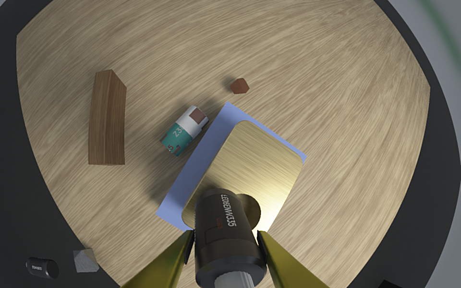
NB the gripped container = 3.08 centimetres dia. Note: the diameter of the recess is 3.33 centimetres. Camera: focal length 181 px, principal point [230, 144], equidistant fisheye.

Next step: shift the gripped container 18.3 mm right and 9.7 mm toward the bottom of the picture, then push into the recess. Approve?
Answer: No. Tilt the gripped container's rear end 22° toward the top of the picture, pivoting on its leading end. Then make that move, and slide it straight in.
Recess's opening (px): [240, 214]
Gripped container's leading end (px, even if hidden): [217, 206]
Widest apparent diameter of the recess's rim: 44 px
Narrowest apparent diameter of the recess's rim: 40 px
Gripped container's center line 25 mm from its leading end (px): [222, 230]
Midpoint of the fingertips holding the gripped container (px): [225, 235]
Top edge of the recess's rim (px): [240, 193]
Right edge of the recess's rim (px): [261, 213]
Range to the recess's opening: 14.0 cm
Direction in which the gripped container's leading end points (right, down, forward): [-0.16, -0.25, 0.96]
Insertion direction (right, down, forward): [-0.17, 0.13, 0.98]
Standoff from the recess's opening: 11.5 mm
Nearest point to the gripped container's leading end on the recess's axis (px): [244, 218]
